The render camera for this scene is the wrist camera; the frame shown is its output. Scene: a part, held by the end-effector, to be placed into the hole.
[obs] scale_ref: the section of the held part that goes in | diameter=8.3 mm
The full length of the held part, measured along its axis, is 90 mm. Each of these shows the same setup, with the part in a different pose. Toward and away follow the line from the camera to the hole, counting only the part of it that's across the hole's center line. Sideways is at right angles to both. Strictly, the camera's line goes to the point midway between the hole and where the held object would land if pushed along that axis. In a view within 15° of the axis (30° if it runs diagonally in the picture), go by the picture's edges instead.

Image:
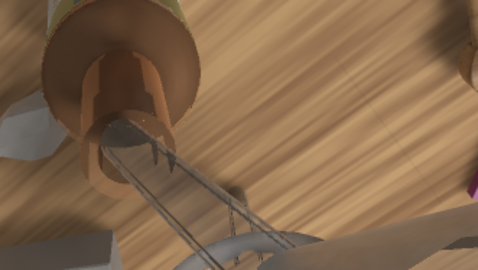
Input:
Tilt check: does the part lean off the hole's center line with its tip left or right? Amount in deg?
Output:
Left, 20°
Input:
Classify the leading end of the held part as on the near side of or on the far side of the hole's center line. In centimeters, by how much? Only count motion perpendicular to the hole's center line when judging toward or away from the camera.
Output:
Near side, 0.4 cm
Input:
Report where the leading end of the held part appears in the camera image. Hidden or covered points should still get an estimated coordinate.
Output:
[121, 140]
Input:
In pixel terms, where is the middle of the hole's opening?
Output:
[127, 156]

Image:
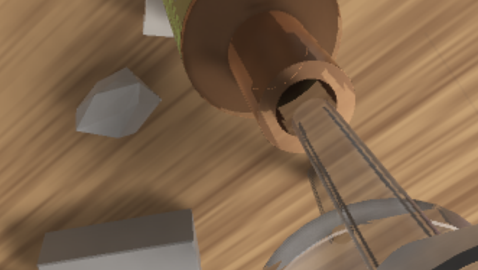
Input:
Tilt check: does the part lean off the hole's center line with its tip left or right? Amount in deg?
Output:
0°
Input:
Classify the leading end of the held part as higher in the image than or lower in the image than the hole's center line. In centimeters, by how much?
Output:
0.0 cm
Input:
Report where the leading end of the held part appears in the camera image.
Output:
[313, 119]
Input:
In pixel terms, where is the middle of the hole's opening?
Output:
[306, 108]

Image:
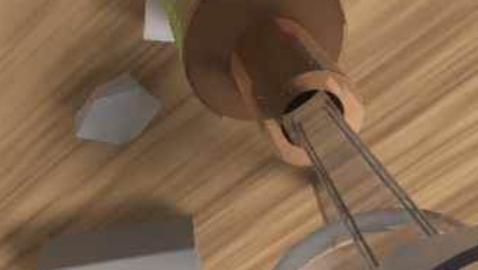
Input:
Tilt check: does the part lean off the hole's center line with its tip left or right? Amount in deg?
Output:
0°
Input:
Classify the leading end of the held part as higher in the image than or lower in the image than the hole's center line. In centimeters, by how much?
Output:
0.0 cm
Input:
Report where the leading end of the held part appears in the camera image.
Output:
[313, 119]
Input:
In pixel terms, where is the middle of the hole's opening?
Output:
[312, 119]

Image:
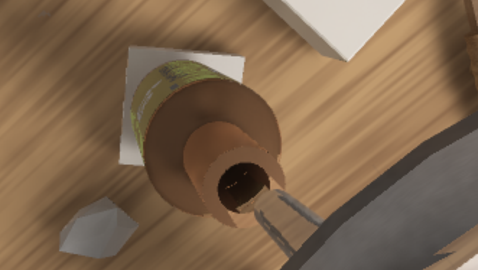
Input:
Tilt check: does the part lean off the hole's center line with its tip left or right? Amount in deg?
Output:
Left, 3°
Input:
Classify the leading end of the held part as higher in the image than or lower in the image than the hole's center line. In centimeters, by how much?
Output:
0.0 cm
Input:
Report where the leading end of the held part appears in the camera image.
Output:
[274, 209]
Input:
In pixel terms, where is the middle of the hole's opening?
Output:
[243, 188]

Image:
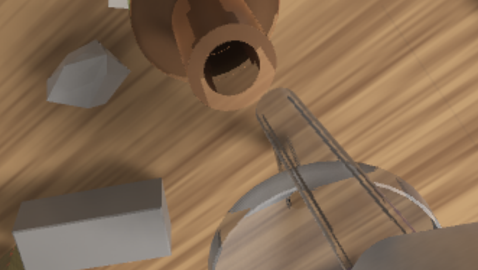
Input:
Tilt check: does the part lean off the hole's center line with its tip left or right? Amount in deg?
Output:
Left, 3°
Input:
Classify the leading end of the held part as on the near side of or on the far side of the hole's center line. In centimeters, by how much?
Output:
Far side, 0.2 cm
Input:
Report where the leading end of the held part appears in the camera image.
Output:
[277, 108]
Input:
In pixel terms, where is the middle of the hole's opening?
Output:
[231, 68]

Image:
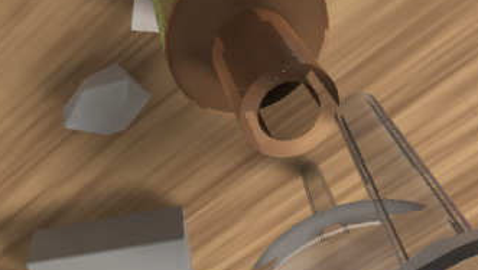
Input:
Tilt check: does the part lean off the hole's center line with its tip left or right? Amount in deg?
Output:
Right, 4°
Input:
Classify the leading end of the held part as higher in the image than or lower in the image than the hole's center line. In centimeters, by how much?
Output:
0.0 cm
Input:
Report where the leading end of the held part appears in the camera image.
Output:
[357, 113]
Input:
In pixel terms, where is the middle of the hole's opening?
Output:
[289, 111]

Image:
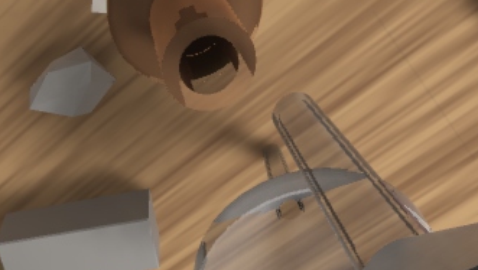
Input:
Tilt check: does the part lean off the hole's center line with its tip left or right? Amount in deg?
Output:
Left, 1°
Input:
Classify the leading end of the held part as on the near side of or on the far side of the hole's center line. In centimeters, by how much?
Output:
Far side, 1.0 cm
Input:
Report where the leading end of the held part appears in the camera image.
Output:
[294, 113]
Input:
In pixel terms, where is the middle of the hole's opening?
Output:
[208, 65]

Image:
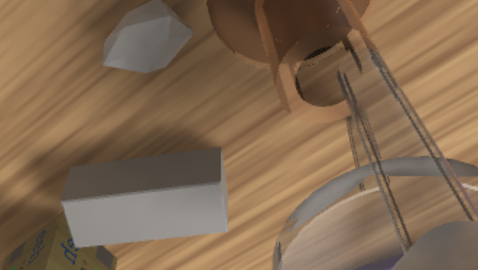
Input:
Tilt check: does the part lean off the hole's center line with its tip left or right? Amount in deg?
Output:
0°
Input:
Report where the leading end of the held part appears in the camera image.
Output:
[360, 70]
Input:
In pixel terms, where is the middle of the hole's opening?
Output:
[328, 77]
